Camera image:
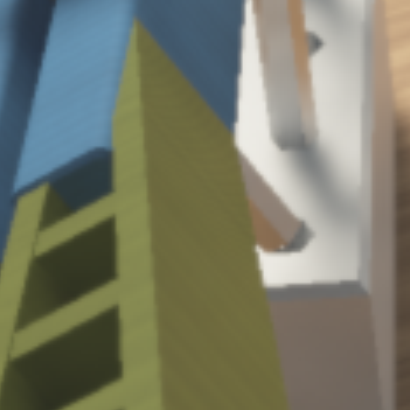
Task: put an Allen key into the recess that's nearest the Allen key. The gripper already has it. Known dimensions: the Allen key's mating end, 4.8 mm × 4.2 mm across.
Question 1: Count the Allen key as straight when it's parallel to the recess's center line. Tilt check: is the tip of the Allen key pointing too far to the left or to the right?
right
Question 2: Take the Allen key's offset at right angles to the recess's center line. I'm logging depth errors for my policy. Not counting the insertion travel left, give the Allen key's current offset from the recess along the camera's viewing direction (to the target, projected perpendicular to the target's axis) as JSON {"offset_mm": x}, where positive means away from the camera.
{"offset_mm": -4.1}
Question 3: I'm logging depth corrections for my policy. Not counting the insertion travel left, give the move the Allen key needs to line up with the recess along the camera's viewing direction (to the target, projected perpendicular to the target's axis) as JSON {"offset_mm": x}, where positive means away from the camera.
{"offset_mm": 4.1}
